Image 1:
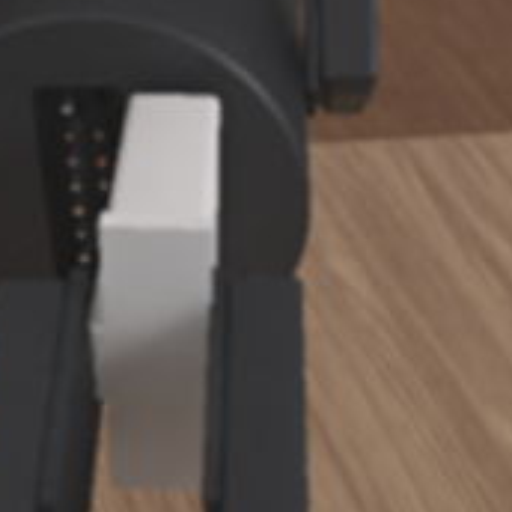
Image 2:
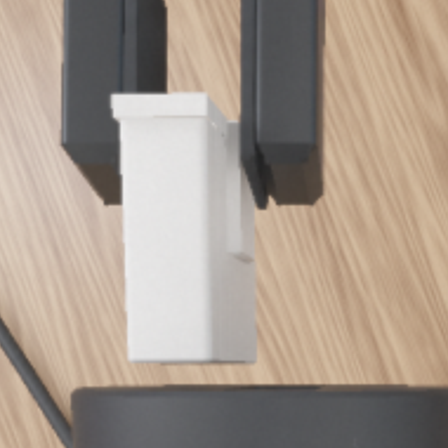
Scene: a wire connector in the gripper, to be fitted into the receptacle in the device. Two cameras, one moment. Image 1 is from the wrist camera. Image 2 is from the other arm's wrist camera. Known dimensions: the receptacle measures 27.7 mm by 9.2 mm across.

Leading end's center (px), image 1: (174, 213)
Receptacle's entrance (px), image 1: (89, 206)
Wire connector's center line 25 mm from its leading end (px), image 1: (157, 366)
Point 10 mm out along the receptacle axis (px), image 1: (78, 259)
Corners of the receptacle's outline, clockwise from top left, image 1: (29, 87), (123, 85), (143, 313), (60, 315)
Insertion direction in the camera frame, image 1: [0.01, -0.55, 0.84]
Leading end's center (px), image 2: (199, 363)
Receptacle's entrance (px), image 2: (281, 387)
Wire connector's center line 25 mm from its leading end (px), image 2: (193, 130)
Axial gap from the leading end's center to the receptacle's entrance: 2.6 mm
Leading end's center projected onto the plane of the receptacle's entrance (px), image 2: (200, 387)
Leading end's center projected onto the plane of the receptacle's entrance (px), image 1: (176, 200)
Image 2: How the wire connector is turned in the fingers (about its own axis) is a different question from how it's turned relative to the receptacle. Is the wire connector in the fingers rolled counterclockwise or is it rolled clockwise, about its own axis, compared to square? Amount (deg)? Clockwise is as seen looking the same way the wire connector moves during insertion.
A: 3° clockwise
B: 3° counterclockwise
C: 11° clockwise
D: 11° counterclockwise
A
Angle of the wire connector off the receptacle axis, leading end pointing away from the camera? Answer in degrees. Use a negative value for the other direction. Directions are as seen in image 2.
0
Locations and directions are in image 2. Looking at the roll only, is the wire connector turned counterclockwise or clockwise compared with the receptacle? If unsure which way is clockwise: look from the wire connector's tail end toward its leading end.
Clockwise
